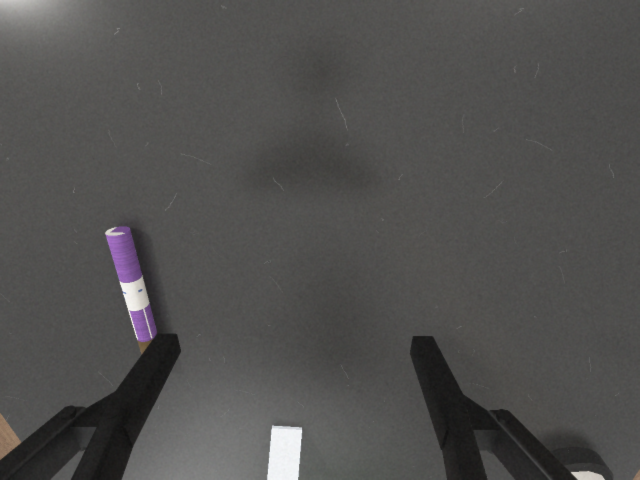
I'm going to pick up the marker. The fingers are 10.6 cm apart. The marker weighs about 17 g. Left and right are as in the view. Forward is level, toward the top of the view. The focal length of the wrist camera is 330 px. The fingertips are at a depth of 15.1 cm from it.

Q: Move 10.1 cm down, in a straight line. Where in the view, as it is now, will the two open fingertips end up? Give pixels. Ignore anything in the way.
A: [232, 242] and [377, 244]

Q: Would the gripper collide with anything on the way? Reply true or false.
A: false

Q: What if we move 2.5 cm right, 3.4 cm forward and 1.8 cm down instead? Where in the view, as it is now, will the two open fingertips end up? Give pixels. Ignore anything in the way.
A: [234, 258] and [465, 261]

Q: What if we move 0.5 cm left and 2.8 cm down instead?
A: [189, 305] and [388, 307]

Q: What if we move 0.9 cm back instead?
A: [183, 357] and [408, 359]

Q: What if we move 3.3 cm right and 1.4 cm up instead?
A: [246, 367] and [498, 369]
